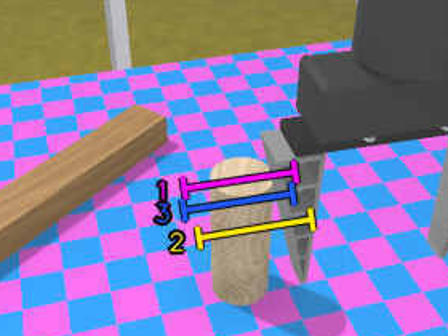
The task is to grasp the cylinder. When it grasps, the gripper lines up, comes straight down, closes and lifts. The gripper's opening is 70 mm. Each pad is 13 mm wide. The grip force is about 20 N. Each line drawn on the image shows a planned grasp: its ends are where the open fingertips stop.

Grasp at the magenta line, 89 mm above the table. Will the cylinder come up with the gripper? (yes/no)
yes
